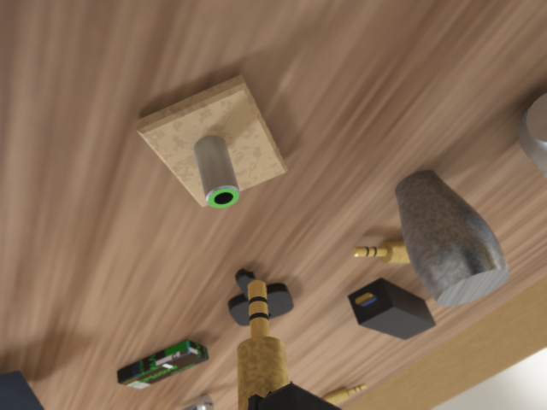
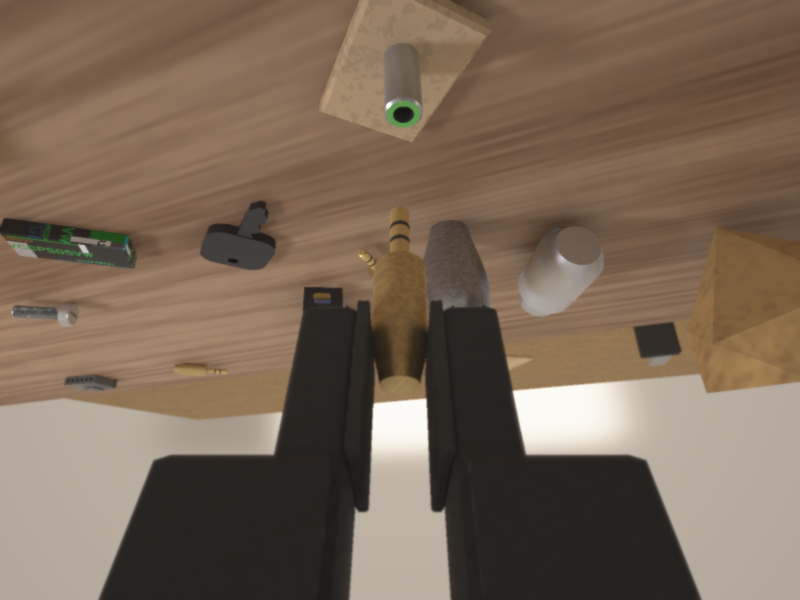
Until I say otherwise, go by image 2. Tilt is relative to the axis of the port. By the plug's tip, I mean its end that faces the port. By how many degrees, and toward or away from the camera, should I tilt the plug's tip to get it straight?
14.1 degrees, toward the camera.

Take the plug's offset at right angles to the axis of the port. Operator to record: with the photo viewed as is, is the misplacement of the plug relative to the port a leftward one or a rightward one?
Leftward

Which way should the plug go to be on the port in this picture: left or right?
right

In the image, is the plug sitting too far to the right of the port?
No

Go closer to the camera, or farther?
Closer.
